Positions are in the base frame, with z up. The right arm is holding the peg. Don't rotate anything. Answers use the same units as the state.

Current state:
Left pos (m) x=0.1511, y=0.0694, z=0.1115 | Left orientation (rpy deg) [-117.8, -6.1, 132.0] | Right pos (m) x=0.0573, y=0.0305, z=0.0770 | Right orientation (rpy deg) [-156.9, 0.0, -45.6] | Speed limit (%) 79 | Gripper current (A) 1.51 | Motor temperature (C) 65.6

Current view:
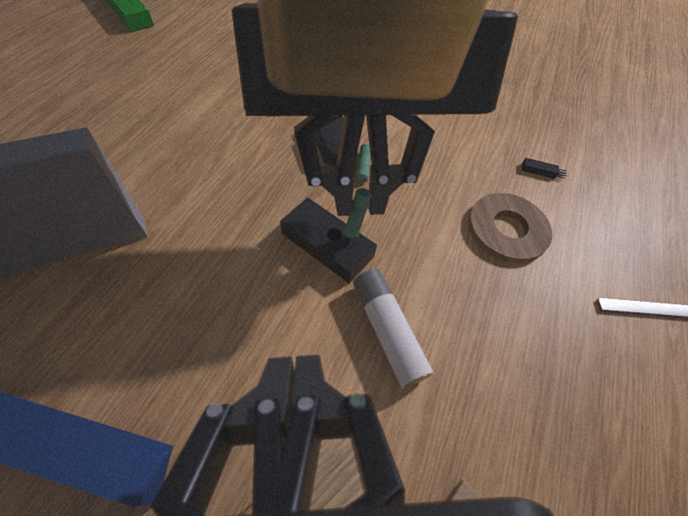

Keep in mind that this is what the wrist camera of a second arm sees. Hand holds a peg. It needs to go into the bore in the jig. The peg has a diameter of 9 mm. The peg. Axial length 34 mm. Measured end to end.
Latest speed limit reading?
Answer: 79%

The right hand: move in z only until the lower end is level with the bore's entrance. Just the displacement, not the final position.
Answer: x=0.0000, y=0.0000, z=-0.0041

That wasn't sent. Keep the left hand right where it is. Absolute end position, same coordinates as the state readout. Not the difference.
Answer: x=0.1511, y=0.0694, z=0.1115
